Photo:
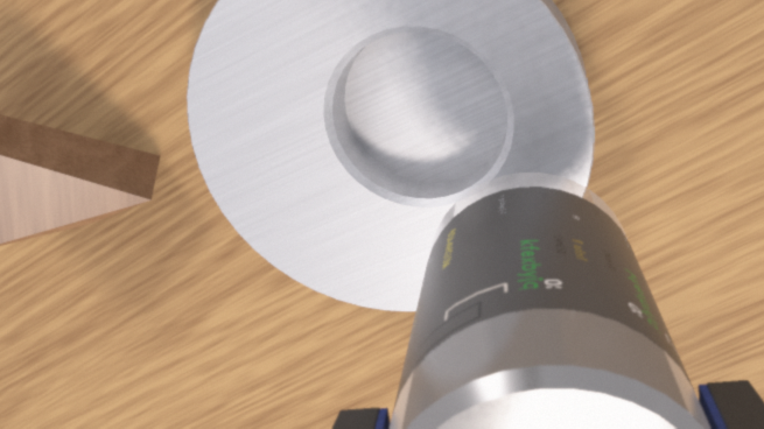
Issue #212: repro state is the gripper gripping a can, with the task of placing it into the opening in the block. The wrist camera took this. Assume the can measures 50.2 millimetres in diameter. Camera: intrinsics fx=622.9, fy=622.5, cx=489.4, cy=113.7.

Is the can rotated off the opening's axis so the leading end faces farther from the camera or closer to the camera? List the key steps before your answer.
Leading end at [529, 262]
50 mm back along its center line: [542, 402]
If it were straight, that would be at [520, 419]
The difference has a component of 21.3 px closer to the camera
At about 4.46 px/mm, that's 21.3 / 4.46 = 4.8 mm
Its back end leans asin(4.8 / 50) = 6° that way, so its leading end points farther from the camera
Final answer: farther
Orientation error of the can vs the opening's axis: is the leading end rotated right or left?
left
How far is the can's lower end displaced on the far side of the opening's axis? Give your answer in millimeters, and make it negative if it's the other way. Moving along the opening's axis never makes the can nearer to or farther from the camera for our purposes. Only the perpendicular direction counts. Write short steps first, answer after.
Leading end at [529, 262], opening at [417, 121]
Gap along the axis ≈ 32.4 mm
Pushed straight in, it lands at [532, 202]
Its miss has a component of 48.1 px farther from the camera
Scale that way ≈ 3.06 px/mm
Offset = 48.1 / 3.06 = 15.7 mm
Final answer: 15.7
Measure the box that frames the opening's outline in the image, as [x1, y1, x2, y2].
[330, 33, 506, 201]
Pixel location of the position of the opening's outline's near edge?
[437, 36]
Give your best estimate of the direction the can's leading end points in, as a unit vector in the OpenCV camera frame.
[0.01, -0.26, 0.97]
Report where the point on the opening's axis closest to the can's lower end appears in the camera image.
[391, 167]
